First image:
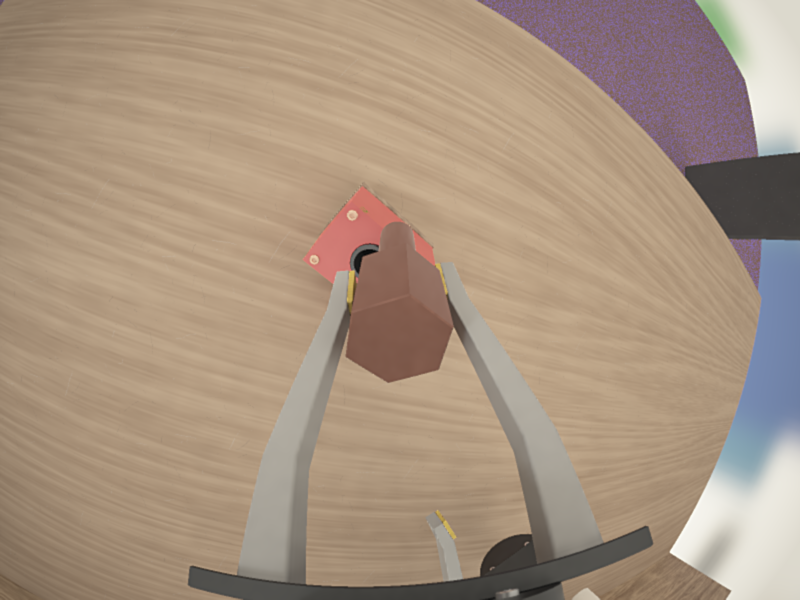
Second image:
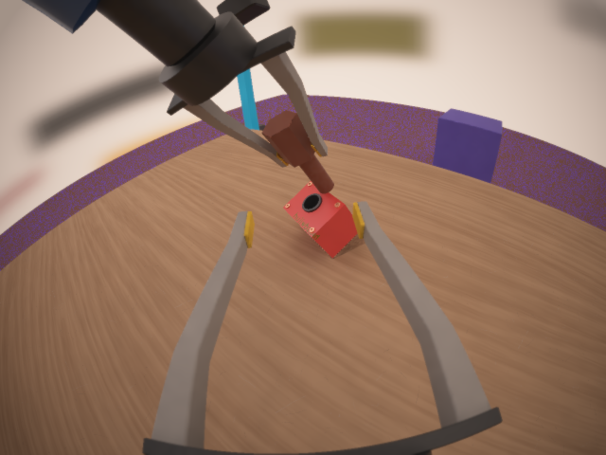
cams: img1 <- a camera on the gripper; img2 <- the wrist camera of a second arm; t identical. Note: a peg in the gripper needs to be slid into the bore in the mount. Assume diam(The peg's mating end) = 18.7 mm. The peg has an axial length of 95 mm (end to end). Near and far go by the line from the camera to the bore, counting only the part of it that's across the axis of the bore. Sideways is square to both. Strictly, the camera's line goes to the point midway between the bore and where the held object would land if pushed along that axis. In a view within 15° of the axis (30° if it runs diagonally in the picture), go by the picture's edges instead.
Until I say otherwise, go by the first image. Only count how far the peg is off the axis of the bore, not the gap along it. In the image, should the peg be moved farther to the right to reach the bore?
No

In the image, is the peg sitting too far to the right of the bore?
Yes

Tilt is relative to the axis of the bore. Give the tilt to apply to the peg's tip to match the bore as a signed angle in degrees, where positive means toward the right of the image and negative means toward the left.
+2°

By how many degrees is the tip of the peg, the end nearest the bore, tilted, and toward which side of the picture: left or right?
2° to the left

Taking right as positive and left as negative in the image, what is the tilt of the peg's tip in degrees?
-2°

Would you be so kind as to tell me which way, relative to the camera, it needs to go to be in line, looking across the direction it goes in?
Away from the camera
